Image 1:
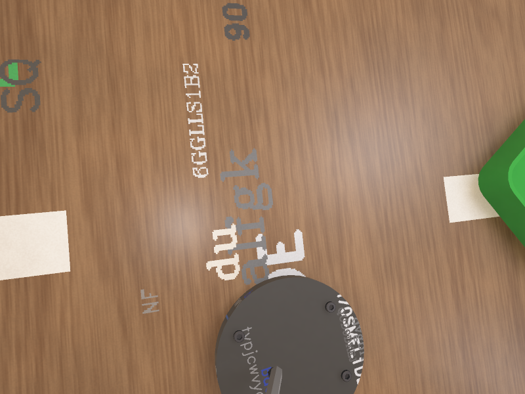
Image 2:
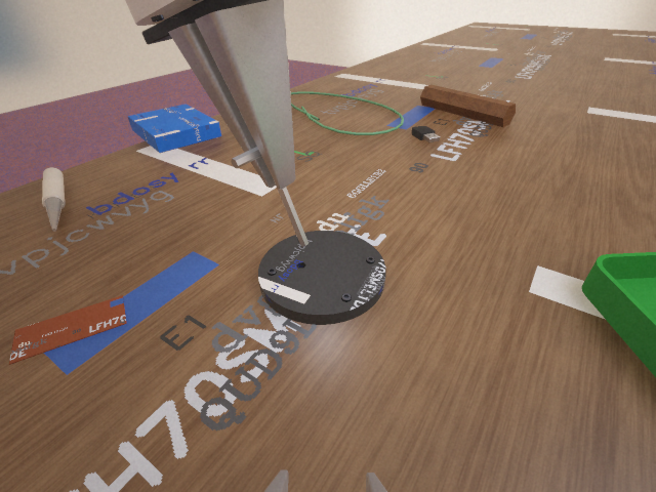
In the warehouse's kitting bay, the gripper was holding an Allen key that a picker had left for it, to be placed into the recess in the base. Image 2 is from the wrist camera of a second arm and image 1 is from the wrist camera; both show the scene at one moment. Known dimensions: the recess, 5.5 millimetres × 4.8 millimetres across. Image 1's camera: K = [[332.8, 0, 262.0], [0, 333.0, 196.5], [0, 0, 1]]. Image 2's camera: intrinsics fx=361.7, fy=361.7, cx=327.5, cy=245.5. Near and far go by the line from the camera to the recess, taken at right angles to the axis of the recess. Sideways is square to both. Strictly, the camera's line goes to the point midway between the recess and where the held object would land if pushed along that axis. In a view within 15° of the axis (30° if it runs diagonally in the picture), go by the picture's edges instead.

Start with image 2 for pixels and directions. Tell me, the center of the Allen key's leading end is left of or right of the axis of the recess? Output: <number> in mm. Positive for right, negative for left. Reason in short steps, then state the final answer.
Tip at [304, 244], recess at [301, 265]
Gap along the axis ≈ 10.9 mm
Pushed straight in, it lands at [305, 259]
Its miss has a component of 4.9 px right
Scale that way ≈ 1.75 px/mm
Offset = 4.9 / 1.75 = 2.8 mm
Answer: 2.8
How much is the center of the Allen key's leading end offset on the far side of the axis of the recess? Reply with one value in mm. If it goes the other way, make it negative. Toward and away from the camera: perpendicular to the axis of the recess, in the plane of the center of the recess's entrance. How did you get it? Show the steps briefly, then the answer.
Image 2: tip at [304, 244], recess at [301, 265]
Image 1: tip at [276, 371], recess at [273, 373]
Let g be the gap along the axis, d the offset away from image 2's camera, and s the offset to the right in image 2
s ≈ 2.8 mm
In image 2 it looks 11.3 mm out along the axis: 0.76 g + 0.65 d - 0.01 s = 11.3
In image 1 it looks 0.4 mm out along the axis: 0.46 g - 0.86 d - 0.22 s = 0.4
Solving: g = 10.9 mm, d = 4.7 mm
Answer: 4.7
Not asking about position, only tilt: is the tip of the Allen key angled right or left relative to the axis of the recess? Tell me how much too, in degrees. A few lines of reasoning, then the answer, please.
Tip at [304, 244]
30 mm back along its center line: [284, 195]
If it were straight, that would be at [301, 197]
The difference has a component of 16.9 px left
At about 1.94 px/mm, that's 16.9 / 1.94 = 8.7 mm
Its tail end leans asin(8.7 / 30) = 17° that way, so its tip points right
Answer: 17 degrees right
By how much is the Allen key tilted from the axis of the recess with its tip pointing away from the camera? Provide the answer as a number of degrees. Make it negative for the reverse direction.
-14
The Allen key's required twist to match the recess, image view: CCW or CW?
CCW
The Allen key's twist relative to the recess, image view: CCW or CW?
CW
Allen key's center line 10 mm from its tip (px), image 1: [274, 384]
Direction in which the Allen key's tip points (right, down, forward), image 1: [0.14, 0.03, 0.99]
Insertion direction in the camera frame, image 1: [-0.23, 0.08, 0.97]
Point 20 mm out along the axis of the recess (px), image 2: [299, 236]
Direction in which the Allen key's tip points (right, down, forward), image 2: [0.32, 0.85, 0.41]
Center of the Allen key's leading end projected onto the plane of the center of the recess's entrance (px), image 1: [270, 361]
